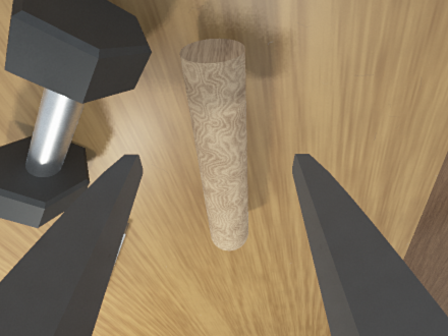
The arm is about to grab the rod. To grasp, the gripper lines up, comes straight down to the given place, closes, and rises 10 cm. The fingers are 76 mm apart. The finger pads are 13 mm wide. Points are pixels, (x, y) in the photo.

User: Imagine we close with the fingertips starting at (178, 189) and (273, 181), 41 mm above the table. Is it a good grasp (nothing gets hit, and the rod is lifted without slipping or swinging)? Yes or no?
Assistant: No
